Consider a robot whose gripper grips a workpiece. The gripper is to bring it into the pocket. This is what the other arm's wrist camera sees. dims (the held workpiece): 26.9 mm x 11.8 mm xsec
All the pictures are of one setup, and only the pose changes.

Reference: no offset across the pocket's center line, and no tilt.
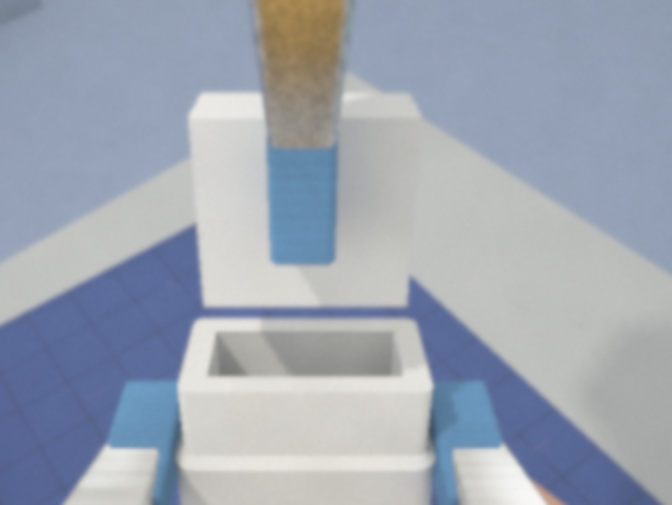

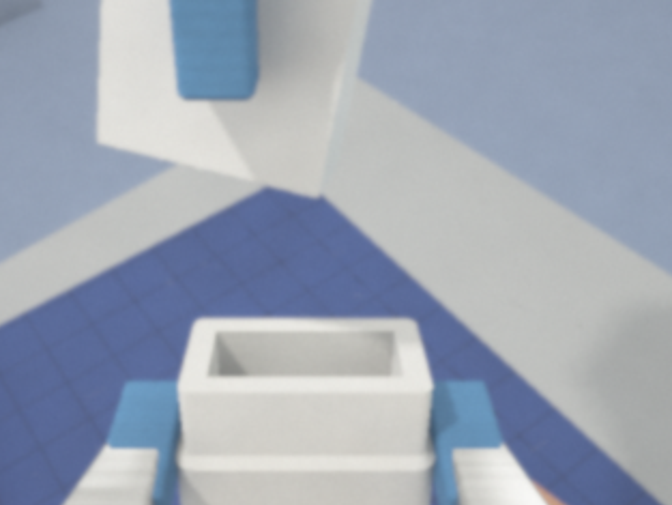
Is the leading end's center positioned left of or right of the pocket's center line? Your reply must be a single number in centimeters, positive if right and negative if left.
-1.03

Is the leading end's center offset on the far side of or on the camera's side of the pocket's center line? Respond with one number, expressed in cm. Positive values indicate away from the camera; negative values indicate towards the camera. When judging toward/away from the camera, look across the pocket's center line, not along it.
-0.26
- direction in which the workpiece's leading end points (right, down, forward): [-0.18, 0.84, 0.51]

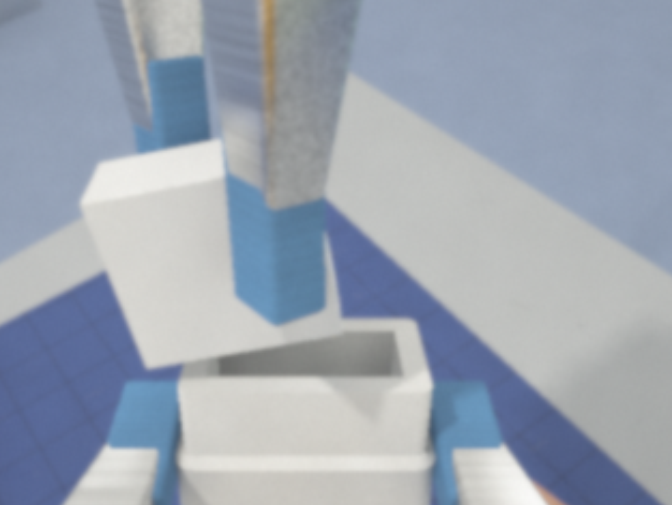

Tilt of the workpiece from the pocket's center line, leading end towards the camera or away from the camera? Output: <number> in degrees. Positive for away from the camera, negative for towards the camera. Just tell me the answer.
+5

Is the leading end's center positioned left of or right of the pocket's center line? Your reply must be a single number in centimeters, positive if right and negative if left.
-0.85

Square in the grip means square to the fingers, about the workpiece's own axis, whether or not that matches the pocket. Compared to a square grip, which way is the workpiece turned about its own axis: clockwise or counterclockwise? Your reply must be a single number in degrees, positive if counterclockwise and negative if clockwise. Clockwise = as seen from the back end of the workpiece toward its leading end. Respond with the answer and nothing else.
-31

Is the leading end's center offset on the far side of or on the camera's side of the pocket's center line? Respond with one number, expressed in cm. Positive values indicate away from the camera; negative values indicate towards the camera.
-0.22
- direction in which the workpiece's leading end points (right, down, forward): [0.19, 0.79, 0.59]

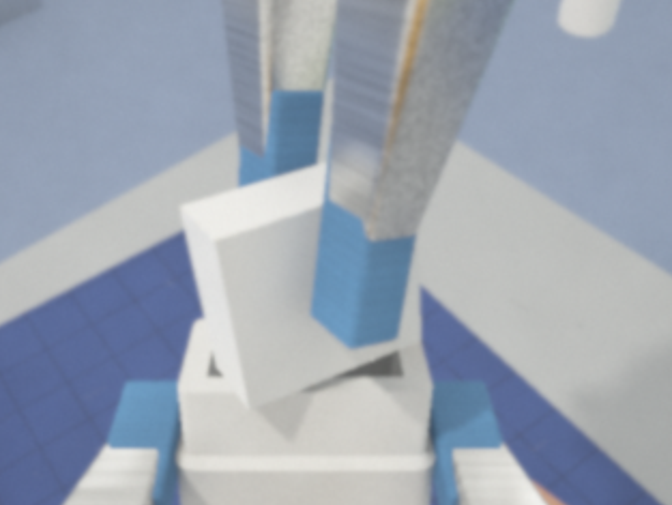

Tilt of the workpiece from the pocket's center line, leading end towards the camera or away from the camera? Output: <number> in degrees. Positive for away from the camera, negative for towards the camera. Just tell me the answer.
+3

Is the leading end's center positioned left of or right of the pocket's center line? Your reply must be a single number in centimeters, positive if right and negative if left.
+0.20

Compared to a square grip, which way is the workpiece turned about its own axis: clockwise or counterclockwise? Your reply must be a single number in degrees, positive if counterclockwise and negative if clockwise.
-3

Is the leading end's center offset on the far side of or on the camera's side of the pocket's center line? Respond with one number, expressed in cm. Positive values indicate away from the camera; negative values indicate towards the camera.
-0.34
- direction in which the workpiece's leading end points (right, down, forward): [0.11, 0.82, 0.56]

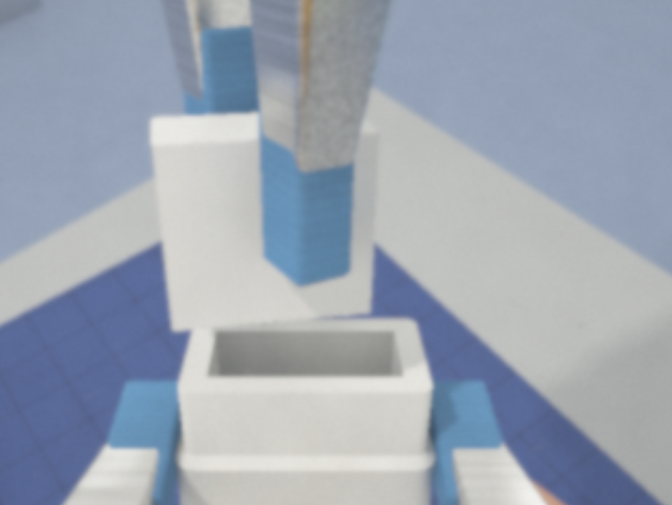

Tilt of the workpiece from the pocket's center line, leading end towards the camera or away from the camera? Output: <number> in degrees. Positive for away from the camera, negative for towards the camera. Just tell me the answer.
0

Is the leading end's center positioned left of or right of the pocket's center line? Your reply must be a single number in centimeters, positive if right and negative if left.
-0.54

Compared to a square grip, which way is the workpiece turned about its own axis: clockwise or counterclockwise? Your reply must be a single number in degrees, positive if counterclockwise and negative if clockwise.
-19
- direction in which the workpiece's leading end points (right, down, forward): [0.00, 0.85, 0.52]

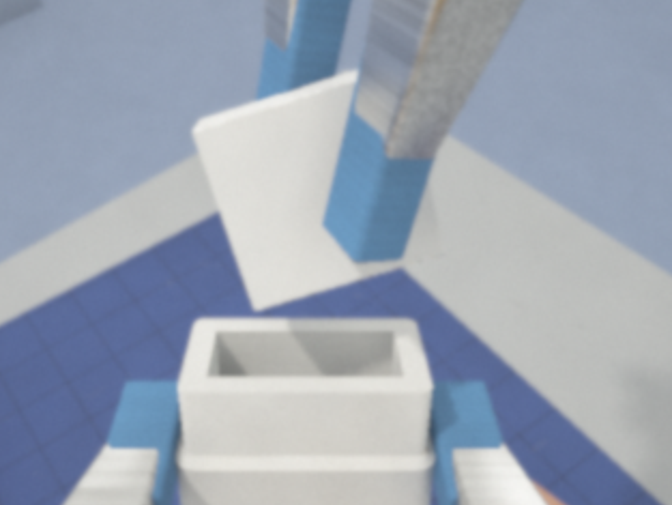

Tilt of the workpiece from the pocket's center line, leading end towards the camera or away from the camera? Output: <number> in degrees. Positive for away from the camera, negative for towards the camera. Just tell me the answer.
-7

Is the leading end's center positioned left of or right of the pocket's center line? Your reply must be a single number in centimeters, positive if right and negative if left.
+0.55

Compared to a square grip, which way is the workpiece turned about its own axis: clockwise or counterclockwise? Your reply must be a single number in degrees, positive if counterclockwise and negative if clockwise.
-17

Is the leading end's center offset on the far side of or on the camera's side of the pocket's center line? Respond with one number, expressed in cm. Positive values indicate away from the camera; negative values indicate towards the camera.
+0.35
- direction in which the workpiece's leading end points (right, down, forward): [0.28, 0.87, 0.39]

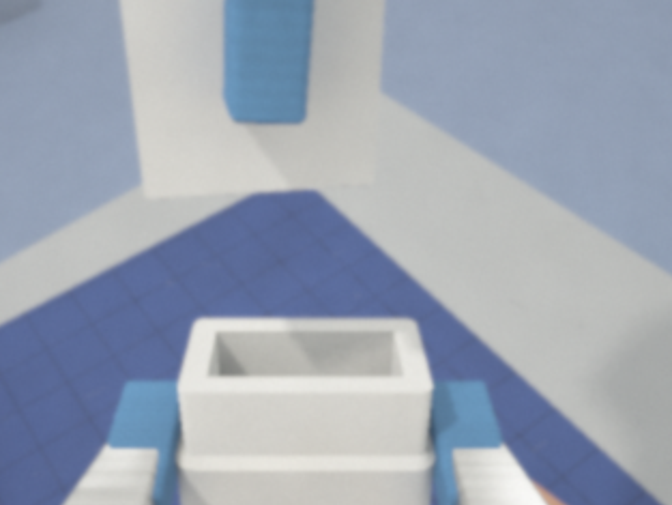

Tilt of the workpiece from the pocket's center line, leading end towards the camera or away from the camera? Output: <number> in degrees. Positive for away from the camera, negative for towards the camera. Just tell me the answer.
+1

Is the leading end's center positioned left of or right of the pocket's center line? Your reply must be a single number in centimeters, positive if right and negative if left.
-0.62

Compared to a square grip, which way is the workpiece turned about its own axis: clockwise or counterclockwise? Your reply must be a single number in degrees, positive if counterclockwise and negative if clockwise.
0

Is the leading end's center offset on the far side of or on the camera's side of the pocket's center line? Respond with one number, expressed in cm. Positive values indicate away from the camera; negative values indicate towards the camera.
-0.34
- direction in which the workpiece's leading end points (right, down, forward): [0.00, 0.84, 0.54]

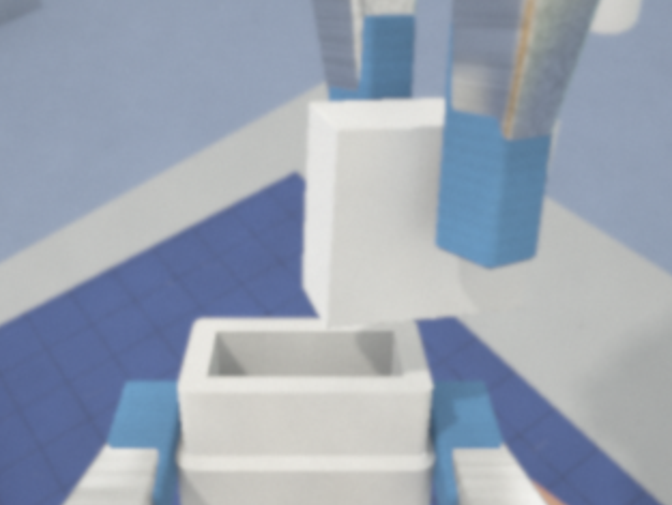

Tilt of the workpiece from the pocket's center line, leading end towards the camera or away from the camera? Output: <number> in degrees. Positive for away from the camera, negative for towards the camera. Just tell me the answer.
0

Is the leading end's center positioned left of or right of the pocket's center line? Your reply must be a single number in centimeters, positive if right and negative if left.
+1.44

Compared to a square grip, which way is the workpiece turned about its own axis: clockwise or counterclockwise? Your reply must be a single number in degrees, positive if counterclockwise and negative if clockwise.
-15

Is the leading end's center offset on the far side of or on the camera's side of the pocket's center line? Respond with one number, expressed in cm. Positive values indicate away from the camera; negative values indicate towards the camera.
-0.22
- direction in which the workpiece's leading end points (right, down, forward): [-0.03, 0.85, 0.52]
